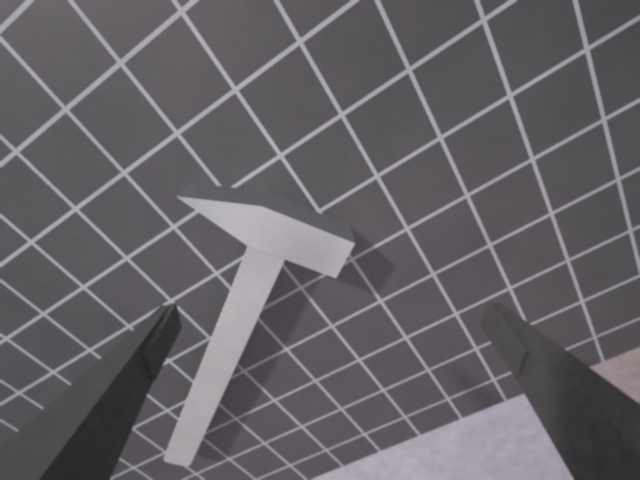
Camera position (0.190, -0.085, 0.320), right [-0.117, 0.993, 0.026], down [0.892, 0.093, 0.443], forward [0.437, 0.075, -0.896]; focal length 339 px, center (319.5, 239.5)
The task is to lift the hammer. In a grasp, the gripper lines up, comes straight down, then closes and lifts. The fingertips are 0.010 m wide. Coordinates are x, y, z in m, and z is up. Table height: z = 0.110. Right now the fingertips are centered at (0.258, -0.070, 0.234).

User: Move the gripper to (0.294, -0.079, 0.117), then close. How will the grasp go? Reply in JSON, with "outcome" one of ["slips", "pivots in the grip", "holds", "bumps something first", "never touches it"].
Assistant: {"outcome": "holds"}

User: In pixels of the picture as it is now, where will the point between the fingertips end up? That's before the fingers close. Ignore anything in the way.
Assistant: (302, 244)

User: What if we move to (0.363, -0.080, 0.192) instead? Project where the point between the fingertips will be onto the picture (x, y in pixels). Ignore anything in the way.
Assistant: (287, 415)

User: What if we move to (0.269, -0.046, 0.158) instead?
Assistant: (367, 244)

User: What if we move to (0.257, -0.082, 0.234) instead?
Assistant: (298, 312)

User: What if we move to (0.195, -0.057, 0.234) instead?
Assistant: (423, 112)

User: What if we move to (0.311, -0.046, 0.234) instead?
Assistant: (377, 426)

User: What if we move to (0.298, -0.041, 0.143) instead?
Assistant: (363, 276)

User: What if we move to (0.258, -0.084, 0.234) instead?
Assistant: (292, 311)

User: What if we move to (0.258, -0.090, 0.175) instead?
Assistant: (284, 231)
